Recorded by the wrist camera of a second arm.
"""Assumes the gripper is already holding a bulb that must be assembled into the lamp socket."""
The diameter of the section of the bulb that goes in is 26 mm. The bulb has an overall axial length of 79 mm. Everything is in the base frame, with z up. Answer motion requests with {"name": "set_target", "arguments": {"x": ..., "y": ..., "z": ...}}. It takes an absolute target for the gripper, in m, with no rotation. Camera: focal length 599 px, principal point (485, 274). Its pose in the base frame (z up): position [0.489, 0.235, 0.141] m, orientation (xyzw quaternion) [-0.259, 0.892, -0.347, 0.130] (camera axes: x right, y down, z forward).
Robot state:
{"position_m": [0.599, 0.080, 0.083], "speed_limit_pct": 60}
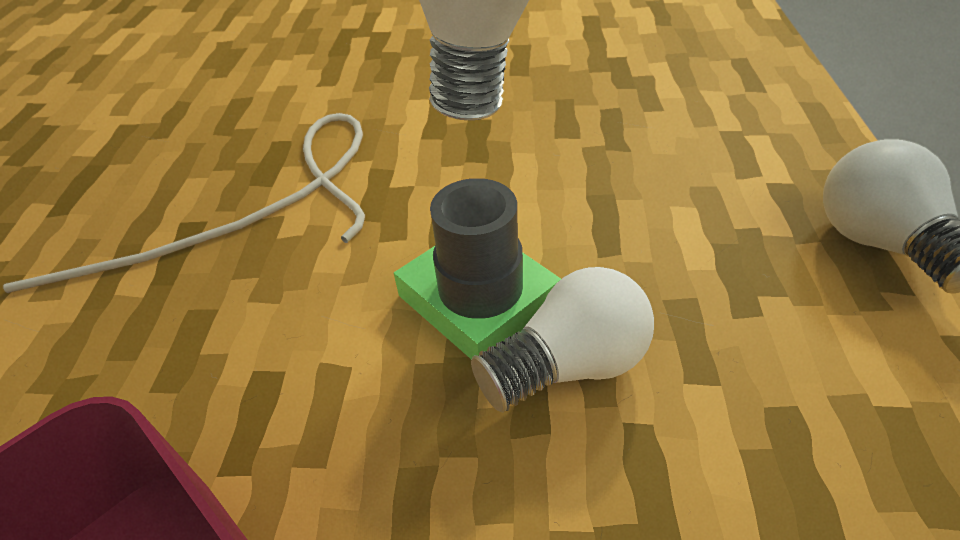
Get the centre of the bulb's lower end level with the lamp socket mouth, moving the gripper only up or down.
{"name": "set_target", "arguments": {"x": 0.599, "y": 0.080, "z": 0.034}}

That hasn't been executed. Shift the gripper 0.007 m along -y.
{"name": "set_target", "arguments": {"x": 0.599, "y": 0.073, "z": 0.083}}
